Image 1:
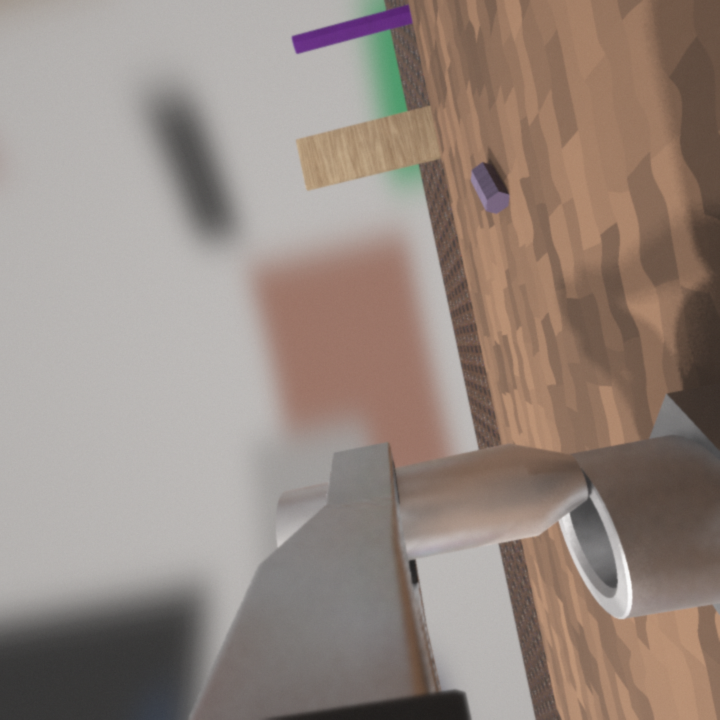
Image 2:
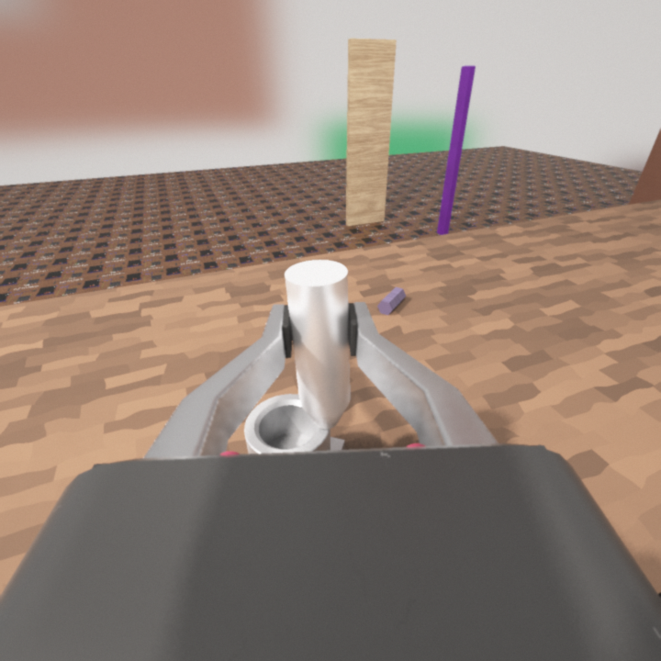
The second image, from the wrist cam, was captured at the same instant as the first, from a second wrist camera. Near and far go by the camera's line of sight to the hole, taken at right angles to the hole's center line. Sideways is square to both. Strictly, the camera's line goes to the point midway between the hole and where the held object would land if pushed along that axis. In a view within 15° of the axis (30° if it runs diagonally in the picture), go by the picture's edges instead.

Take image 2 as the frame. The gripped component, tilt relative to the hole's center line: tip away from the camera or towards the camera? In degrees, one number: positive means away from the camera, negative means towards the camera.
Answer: -0.9

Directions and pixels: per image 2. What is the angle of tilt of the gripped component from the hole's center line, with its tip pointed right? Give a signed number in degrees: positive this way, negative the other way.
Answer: 1.9
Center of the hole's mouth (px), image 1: (583, 531)
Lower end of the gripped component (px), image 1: (576, 476)
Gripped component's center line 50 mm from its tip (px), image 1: (366, 519)
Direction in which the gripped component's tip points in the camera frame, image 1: [0.97, -0.23, -0.09]
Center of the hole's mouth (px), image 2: (287, 422)
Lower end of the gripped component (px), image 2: (326, 419)
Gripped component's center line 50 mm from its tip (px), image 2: (319, 320)
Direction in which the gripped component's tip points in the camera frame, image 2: [0.04, 0.84, 0.54]
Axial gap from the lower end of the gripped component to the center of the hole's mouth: 1.2 mm
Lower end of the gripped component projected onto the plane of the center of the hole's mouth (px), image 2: (326, 421)
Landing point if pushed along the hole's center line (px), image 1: (581, 475)

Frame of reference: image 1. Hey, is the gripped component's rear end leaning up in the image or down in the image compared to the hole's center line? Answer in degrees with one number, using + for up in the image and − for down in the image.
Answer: -0.8

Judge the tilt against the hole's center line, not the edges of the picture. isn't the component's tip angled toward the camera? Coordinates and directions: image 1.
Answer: yes
